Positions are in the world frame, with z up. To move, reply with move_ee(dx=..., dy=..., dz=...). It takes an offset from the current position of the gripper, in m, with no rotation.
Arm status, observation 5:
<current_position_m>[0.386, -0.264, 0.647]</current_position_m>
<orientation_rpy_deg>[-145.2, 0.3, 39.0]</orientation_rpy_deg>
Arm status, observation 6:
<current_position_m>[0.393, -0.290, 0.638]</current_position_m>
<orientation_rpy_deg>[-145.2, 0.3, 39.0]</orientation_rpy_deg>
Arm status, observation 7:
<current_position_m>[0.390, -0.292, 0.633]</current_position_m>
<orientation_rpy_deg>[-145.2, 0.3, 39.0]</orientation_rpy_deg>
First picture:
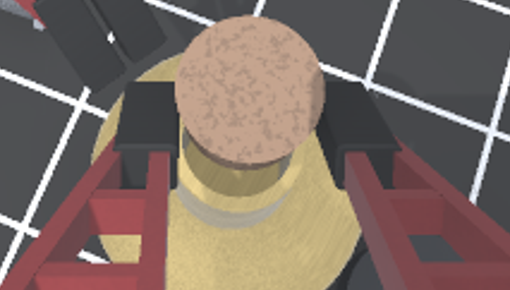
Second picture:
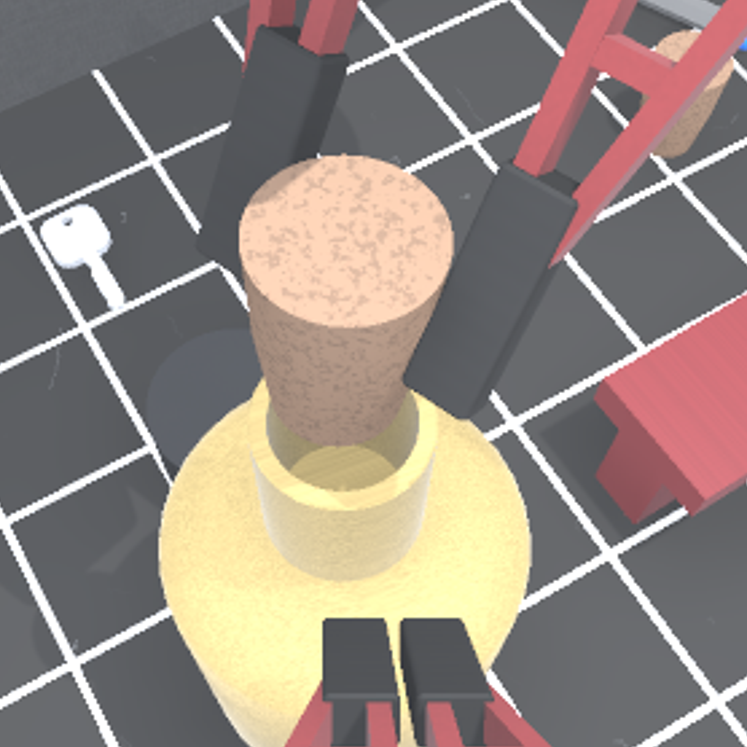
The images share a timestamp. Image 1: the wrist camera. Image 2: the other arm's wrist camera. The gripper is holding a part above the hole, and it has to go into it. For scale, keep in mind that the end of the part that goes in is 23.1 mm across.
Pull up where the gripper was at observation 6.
[0.393, -0.290, 0.638]

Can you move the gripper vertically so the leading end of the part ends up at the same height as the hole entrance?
move_ee(dx=0.000, dy=0.000, dz=-0.012)
